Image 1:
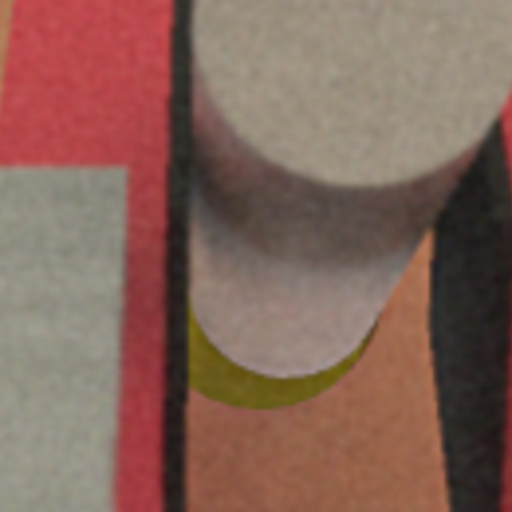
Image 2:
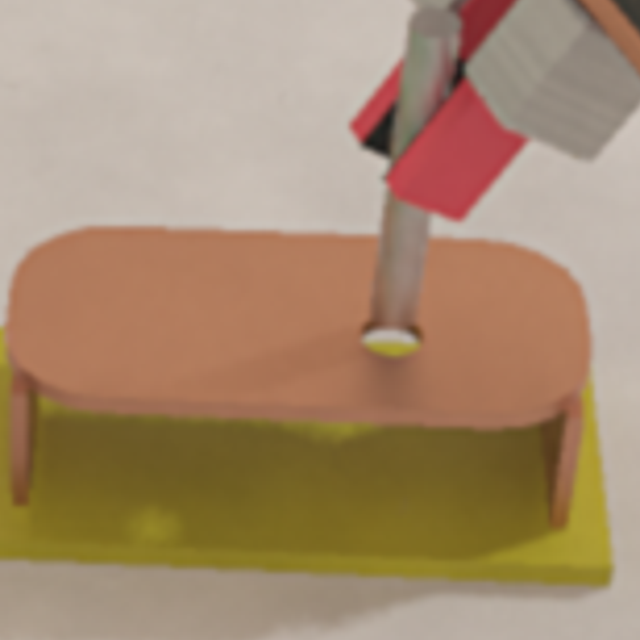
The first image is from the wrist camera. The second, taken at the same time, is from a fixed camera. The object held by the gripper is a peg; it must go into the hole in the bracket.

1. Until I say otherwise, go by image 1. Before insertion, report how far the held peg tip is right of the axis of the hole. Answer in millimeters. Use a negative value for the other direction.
+1
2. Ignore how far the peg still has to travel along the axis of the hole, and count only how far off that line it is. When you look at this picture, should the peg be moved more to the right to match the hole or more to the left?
left
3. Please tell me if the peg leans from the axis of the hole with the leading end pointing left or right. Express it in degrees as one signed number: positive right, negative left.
+4
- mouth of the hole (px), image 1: (259, 281)
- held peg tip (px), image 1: (286, 278)
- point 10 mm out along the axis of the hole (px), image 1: (280, 255)
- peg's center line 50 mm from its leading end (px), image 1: (338, 95)
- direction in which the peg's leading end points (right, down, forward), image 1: [-0.02, 0.24, 0.97]
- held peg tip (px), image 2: (392, 314)
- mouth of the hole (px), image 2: (391, 334)
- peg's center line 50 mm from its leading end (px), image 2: (425, 83)
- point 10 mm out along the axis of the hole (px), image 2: (396, 289)
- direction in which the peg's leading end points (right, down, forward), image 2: [-0.01, 0.70, 0.71]
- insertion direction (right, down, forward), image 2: [0.02, 0.74, 0.67]
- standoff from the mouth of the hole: 4 mm
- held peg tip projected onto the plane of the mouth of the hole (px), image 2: (391, 331)
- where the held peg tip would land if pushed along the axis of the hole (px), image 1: (278, 287)
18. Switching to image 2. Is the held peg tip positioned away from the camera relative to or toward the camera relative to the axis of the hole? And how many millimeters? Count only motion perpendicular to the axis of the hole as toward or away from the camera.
away, 1 mm
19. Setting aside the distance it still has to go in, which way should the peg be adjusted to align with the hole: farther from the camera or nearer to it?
Nearer
